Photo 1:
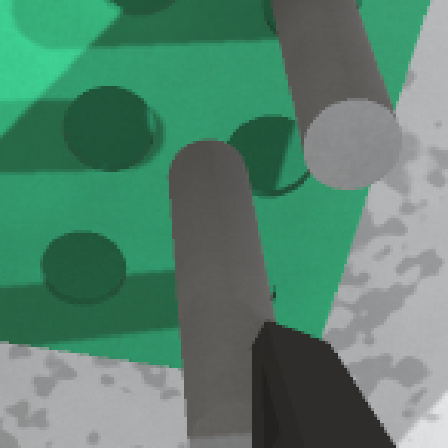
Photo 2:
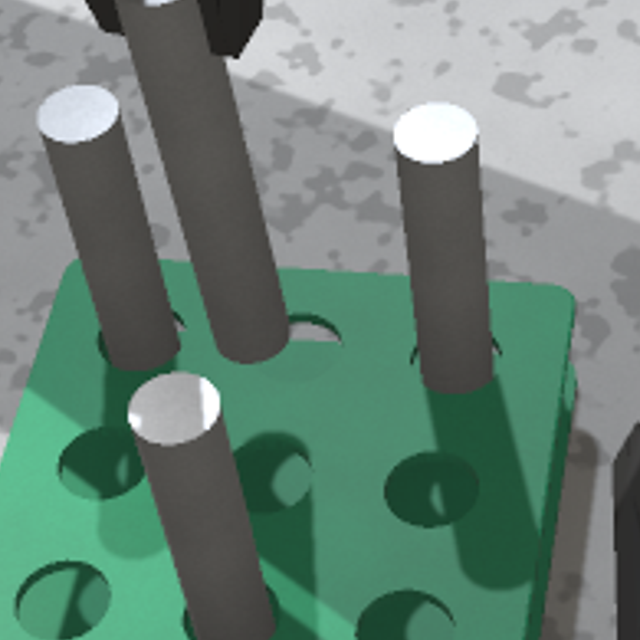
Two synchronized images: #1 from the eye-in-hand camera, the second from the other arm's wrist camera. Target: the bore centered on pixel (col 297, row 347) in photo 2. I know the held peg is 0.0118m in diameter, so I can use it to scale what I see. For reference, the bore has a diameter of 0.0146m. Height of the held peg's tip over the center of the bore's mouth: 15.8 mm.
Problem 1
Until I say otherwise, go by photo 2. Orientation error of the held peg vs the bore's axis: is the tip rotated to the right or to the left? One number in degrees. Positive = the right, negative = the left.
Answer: 2
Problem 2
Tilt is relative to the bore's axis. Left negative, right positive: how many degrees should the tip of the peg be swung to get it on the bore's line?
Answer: -2°
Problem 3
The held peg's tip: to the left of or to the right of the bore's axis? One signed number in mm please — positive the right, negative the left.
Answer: -6.3
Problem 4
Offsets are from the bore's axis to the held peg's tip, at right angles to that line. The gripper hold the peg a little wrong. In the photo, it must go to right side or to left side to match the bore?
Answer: Right side
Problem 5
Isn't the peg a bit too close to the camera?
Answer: Yes
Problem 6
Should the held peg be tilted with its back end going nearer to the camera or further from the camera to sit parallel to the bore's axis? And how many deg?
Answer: 1° nearer
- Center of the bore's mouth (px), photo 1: (269, 157)
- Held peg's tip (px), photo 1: (207, 176)
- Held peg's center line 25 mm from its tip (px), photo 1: (218, 257)
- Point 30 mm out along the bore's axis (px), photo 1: (285, 253)
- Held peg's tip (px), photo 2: (252, 334)
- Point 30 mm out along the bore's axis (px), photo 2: (271, 214)
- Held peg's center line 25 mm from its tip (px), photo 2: (220, 215)
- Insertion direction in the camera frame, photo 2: [0.07, 0.55, 0.83]
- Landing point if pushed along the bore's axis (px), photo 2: (267, 401)
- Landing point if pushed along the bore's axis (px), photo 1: (203, 130)
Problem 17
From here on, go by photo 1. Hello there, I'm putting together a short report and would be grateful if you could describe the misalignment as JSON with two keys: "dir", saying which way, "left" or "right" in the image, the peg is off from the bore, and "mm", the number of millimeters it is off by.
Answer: {"dir": "left", "mm": 9.8}
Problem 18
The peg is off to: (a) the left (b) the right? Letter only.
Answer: a
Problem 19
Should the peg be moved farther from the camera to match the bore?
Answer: Yes
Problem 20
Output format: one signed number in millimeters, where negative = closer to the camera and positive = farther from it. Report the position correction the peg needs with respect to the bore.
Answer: 6.3
